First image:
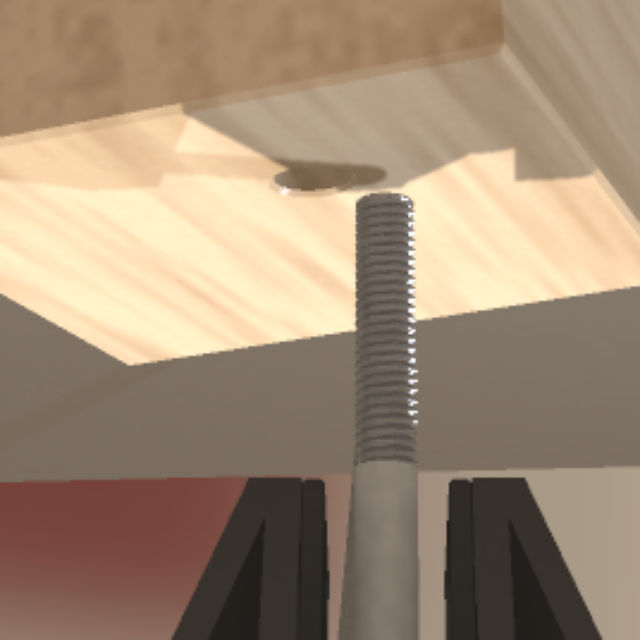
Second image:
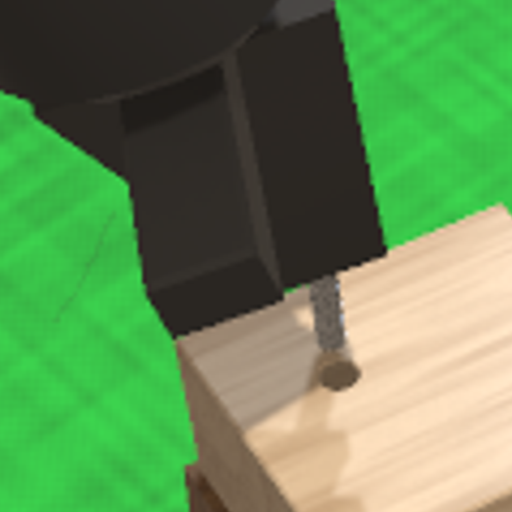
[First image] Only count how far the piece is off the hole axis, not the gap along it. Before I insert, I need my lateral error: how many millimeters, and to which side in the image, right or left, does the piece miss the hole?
3.5 mm, right

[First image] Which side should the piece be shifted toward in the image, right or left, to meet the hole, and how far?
Left, 3.5 mm

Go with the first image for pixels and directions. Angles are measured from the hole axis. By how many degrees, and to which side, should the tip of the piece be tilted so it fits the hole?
3° to the left

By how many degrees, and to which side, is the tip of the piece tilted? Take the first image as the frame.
3° to the right

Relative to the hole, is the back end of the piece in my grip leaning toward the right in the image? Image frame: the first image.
No
